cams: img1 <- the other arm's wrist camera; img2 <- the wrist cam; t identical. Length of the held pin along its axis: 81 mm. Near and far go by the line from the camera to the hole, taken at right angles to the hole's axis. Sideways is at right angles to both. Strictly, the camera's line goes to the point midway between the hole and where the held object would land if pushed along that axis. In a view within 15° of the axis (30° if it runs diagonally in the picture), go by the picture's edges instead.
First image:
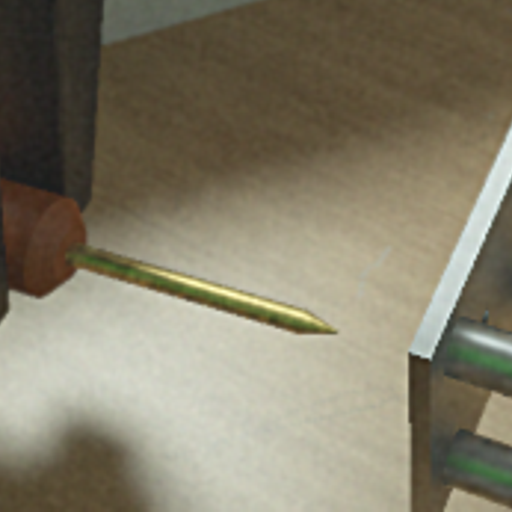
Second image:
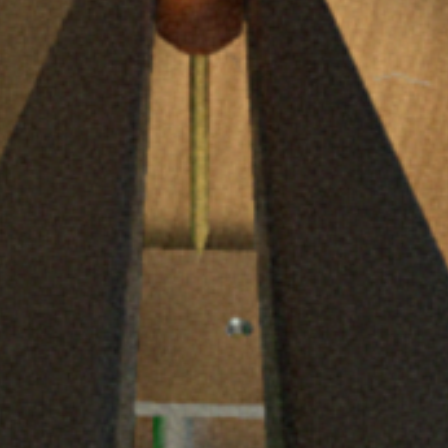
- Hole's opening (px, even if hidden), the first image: [464, 317]
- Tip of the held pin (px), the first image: [337, 332]
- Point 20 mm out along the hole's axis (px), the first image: [265, 252]
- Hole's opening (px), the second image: [238, 328]
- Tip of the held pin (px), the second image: [199, 254]
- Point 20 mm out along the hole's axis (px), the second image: [241, 195]
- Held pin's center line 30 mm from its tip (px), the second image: [199, 28]
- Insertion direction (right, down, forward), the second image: [0.00, 0.88, 0.47]
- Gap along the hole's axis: 10.4 mm
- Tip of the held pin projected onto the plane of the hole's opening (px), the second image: [199, 321]
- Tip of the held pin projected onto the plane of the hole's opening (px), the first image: [445, 368]

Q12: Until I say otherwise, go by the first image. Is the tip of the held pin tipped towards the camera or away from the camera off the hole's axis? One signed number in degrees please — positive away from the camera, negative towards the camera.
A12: -2

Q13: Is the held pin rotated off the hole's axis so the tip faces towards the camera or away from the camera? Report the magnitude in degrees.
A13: Towards, 2°

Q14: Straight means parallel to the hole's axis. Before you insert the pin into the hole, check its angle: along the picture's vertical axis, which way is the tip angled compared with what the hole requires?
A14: Up

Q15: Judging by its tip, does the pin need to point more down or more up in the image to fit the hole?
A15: down

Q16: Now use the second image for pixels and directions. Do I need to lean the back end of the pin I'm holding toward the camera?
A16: Yes.

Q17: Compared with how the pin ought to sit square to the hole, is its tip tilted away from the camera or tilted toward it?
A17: Toward it
